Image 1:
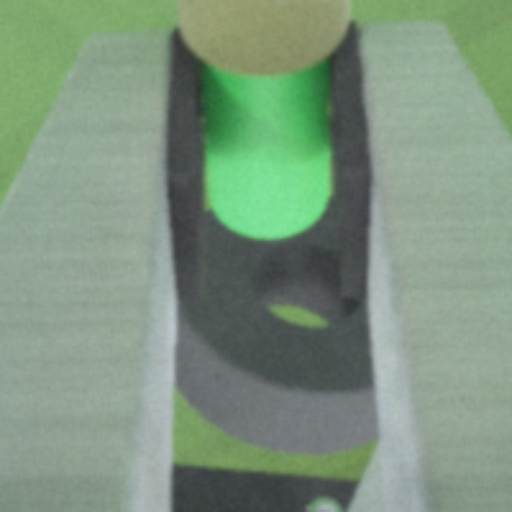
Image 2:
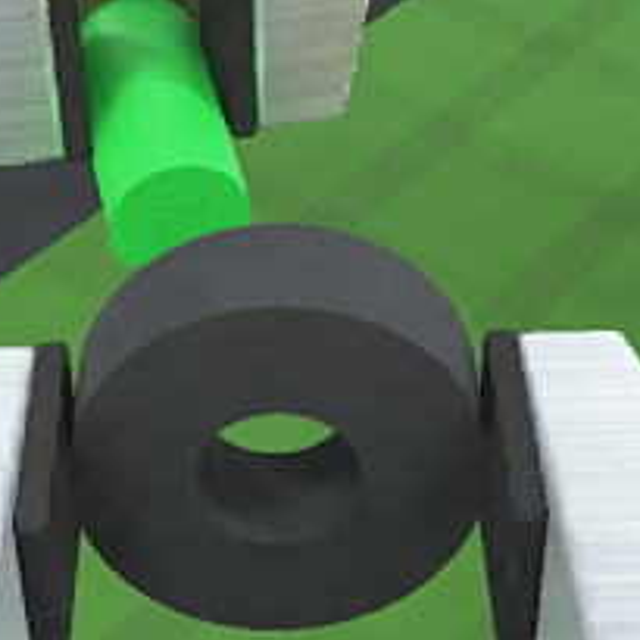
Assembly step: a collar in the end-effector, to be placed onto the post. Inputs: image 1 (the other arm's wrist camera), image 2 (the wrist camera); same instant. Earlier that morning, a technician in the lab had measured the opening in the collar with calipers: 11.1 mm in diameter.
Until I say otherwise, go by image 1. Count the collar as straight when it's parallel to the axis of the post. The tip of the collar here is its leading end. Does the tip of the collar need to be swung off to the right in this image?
No.
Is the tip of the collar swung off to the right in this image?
Yes.
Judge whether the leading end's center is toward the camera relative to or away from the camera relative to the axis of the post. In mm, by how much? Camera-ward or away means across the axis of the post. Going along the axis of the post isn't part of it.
away, 1.5 mm
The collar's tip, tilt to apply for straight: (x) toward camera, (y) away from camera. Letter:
x
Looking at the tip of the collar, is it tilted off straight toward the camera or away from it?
Away
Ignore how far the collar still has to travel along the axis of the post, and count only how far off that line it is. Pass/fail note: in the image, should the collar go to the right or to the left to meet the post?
To the left
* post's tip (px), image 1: (268, 190)
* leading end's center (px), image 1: (307, 284)
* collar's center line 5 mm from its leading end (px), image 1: (298, 316)
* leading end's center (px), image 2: (275, 391)
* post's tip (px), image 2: (180, 223)
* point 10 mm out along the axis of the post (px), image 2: (205, 313)
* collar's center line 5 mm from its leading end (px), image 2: (276, 436)
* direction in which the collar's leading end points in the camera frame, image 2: [0.03, -0.67, 0.74]
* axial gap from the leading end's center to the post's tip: 17.3 mm
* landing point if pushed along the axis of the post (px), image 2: (228, 231)
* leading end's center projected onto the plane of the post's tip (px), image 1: (308, 176)
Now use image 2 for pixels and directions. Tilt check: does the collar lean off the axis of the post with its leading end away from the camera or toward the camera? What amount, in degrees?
away, 10°
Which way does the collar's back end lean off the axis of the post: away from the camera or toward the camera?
toward
